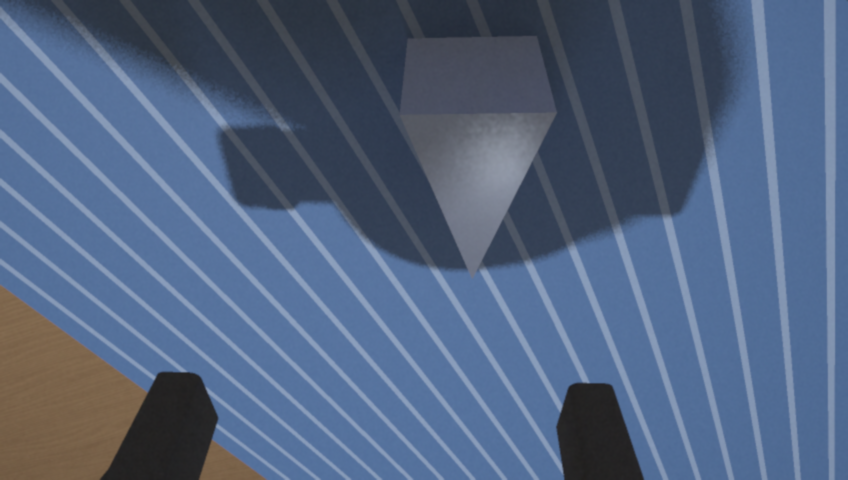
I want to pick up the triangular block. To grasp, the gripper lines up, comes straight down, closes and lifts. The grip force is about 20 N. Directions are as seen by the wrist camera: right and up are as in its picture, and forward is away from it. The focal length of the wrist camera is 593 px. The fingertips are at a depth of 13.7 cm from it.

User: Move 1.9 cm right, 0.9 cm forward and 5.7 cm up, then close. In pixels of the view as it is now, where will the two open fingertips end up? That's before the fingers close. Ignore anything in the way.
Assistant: (300, 157) and (631, 164)

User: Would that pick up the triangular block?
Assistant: Yes.
